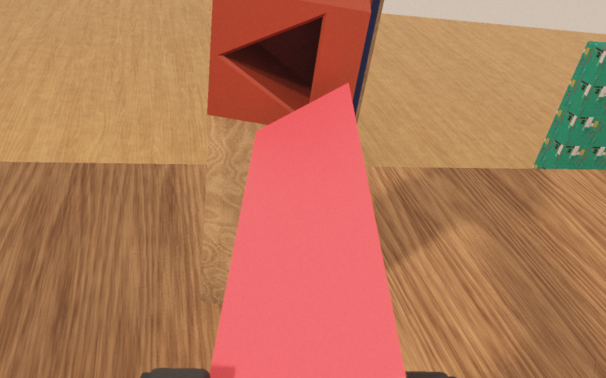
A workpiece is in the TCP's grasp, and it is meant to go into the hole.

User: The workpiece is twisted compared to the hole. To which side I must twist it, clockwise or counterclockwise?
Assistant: Clockwise
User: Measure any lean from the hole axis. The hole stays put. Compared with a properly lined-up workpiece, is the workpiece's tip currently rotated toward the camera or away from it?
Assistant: The tip is rotated 2° away from the camera.
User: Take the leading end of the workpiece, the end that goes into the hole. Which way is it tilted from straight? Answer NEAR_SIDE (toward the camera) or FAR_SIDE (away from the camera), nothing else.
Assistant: FAR_SIDE
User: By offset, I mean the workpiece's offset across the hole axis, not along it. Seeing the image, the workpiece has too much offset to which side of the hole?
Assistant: The right
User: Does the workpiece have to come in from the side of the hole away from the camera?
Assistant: Yes
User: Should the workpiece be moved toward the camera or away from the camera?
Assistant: toward the camera
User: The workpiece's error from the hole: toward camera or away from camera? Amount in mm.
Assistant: Away from camera, 15.7 mm.
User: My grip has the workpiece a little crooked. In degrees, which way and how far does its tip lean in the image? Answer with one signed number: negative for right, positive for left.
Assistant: 4°
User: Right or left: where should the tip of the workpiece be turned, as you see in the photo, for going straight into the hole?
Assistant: right
